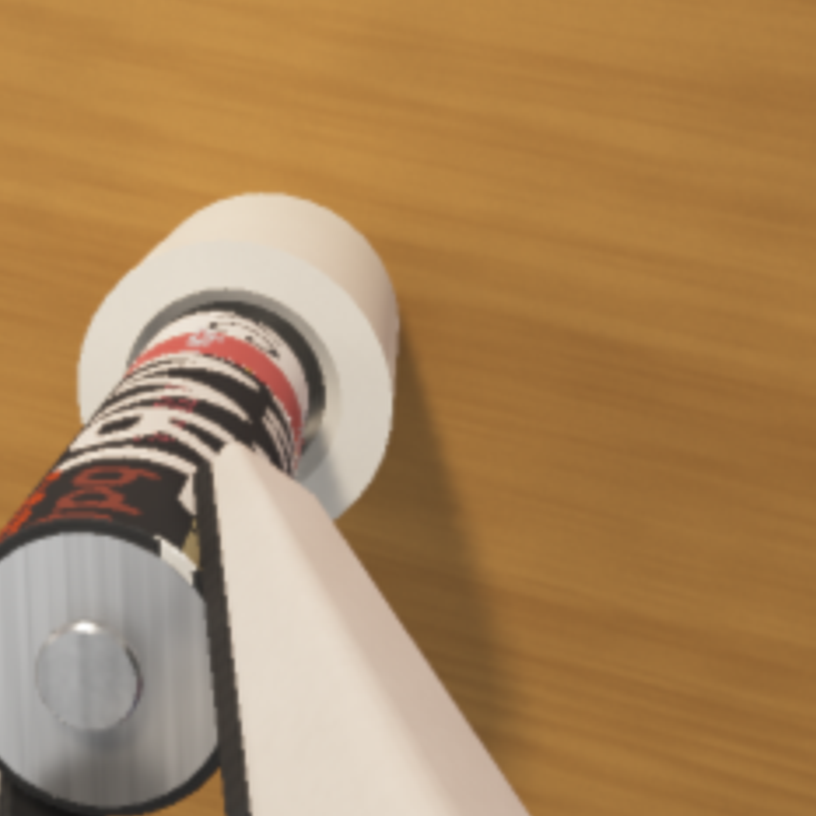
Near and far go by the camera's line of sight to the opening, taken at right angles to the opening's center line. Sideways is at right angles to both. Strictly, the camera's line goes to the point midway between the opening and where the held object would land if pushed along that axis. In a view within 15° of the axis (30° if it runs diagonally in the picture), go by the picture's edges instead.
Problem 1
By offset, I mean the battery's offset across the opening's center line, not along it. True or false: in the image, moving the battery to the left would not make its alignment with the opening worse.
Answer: False
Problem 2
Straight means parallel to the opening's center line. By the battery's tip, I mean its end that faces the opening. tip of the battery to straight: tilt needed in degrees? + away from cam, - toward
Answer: -3°
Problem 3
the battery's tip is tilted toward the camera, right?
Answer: no
